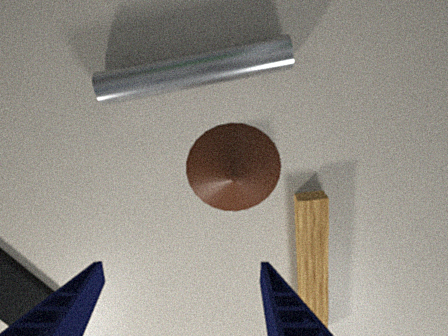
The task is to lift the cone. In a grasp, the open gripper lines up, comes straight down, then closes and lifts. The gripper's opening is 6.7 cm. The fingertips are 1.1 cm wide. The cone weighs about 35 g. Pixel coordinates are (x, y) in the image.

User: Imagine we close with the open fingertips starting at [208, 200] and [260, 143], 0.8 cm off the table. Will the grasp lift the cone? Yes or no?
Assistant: No
